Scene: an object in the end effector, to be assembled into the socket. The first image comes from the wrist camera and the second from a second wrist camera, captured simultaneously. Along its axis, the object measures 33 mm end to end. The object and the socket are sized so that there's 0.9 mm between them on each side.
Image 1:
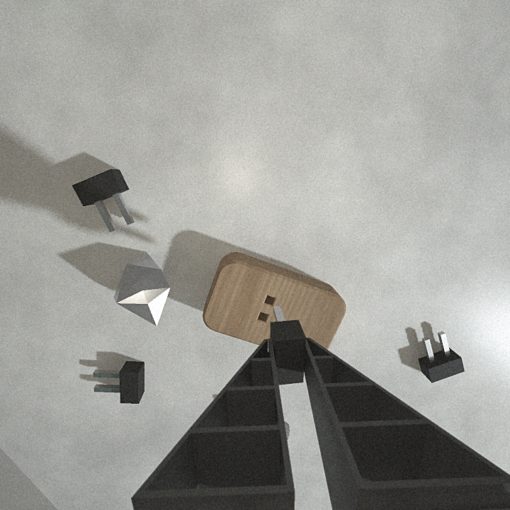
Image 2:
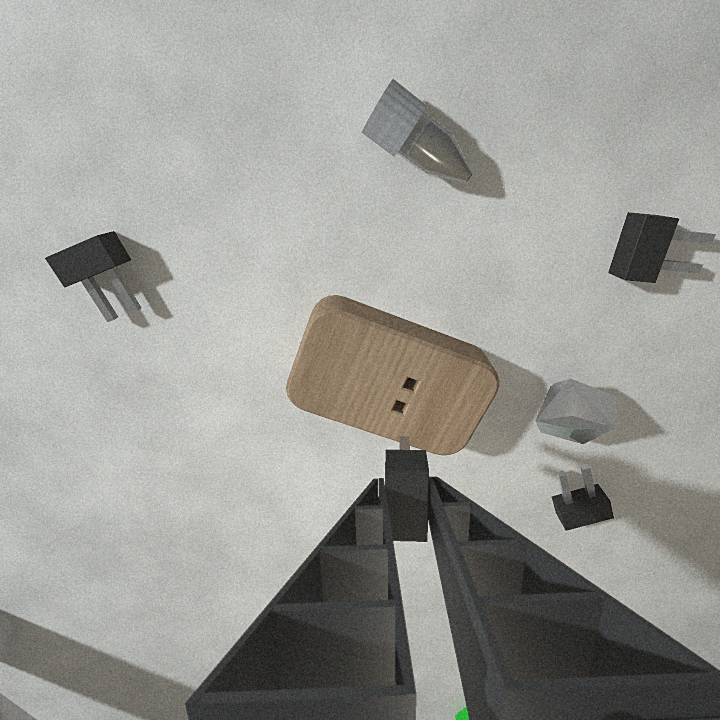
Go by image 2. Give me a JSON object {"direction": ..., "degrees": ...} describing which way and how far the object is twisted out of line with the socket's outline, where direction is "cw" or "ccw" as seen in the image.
{"direction": "ccw", "degrees": 23}
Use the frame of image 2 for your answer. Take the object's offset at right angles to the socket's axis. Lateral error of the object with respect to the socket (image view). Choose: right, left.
Left
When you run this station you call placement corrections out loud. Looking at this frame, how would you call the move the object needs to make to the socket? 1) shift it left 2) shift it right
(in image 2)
2
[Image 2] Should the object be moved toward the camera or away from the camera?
toward the camera
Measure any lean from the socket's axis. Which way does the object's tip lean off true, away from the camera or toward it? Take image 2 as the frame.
Away
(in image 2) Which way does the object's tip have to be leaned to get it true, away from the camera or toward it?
Toward
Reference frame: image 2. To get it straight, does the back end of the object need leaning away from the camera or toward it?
Away from the camera
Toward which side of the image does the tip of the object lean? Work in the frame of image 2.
Right
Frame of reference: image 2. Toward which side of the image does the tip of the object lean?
Right
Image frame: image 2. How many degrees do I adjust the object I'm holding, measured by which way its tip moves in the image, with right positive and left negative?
-2°
